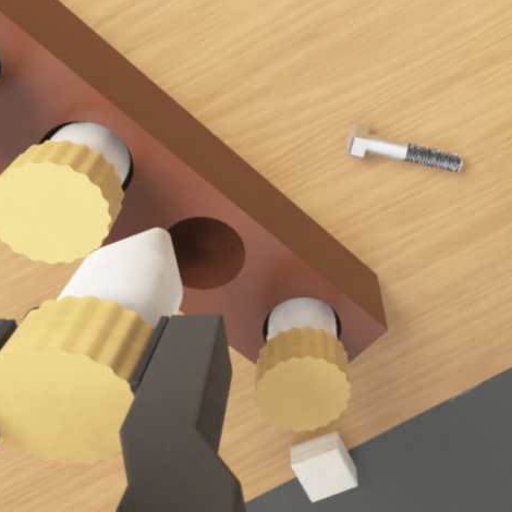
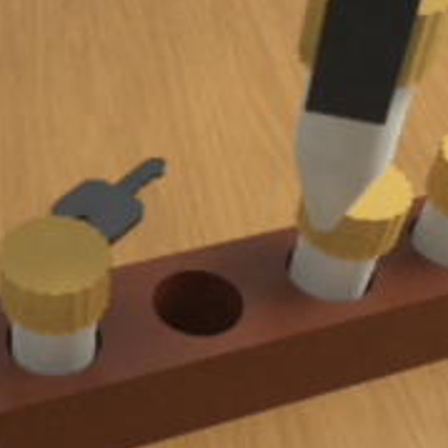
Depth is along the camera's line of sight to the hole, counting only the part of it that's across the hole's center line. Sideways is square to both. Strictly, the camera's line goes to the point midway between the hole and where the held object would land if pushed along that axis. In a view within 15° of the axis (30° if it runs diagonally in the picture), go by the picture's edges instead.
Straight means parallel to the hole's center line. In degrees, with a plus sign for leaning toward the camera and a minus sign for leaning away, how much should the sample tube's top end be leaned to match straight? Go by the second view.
+7.8°
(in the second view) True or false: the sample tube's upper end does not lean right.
true
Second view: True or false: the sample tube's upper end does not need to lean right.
false
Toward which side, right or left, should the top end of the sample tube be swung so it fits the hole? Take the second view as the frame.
right
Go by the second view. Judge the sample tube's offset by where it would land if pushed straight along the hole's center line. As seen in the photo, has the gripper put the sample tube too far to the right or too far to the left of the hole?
It has put it too far to the right.
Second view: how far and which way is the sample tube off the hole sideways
22.3 mm right
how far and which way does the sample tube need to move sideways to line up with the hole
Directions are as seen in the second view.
22.3 mm left
